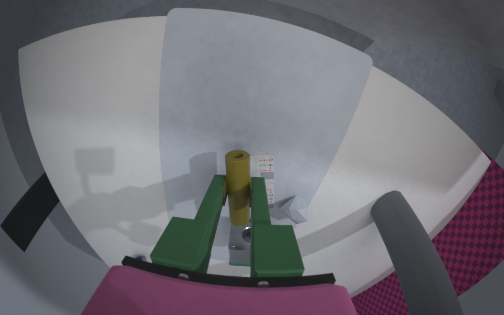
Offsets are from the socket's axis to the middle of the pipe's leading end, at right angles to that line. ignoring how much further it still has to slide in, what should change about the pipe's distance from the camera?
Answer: make it farther
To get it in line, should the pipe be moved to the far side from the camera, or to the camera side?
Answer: To the far side from the camera, 3.8 mm.
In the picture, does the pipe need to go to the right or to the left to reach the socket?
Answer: It needs to go to the right.
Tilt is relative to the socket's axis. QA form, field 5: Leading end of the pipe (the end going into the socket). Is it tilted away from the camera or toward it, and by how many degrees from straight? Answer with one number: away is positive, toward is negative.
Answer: -4°
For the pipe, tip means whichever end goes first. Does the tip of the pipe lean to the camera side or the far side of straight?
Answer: It leans to the camera side, by 4°.
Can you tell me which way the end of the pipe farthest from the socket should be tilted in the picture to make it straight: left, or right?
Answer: Right
